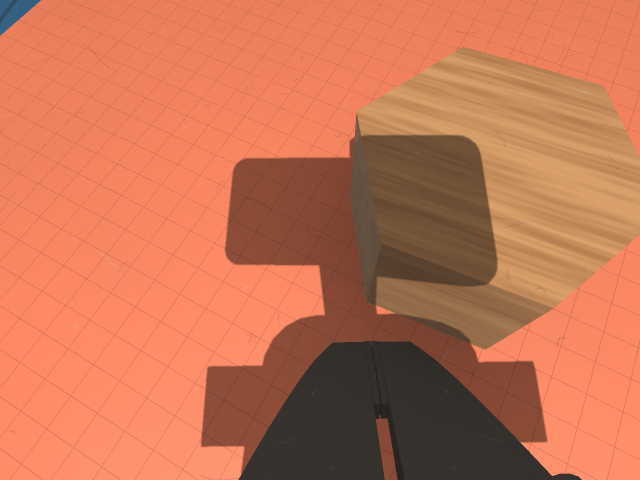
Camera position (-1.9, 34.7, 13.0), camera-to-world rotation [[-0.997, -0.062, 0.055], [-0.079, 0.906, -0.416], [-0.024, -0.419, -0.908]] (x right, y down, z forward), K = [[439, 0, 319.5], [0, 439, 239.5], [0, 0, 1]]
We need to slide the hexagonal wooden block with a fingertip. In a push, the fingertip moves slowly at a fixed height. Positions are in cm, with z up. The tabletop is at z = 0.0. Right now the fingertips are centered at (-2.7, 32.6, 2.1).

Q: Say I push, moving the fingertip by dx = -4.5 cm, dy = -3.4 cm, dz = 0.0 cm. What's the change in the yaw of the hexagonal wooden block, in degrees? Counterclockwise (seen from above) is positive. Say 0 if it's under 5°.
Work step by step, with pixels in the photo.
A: The push goes from (370, 348) to (542, 234).
In the photo, it goes mostly right.
The center of mass is at (474, 203).
The push's line passes below the center of mass.
Pushing right, below the center of mass, turns it counterclockwise.
Answer: 36
